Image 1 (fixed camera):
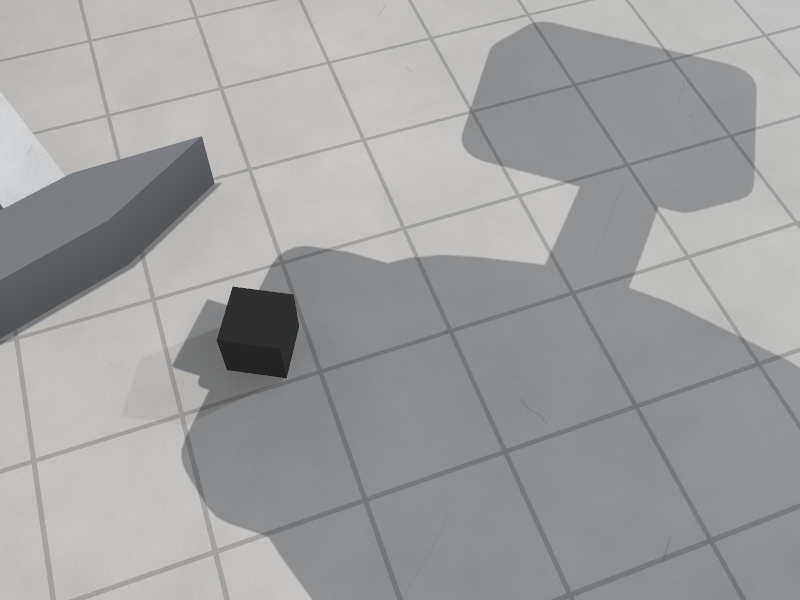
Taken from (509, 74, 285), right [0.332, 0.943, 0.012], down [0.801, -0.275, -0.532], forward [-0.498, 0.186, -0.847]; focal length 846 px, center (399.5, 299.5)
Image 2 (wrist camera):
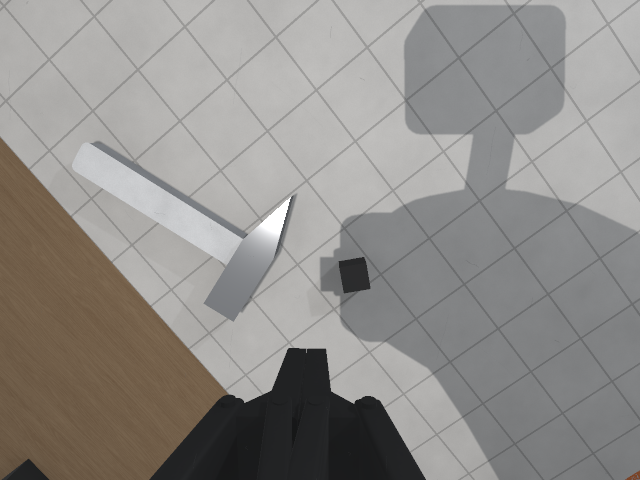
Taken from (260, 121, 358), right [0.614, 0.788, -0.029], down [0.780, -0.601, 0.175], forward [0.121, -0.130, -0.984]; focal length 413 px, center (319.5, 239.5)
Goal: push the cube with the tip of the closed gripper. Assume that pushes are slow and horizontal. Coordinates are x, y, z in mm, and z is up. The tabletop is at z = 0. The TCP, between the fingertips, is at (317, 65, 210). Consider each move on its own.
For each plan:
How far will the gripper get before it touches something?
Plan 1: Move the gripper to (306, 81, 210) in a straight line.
All the way
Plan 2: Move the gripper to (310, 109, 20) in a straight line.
All the way
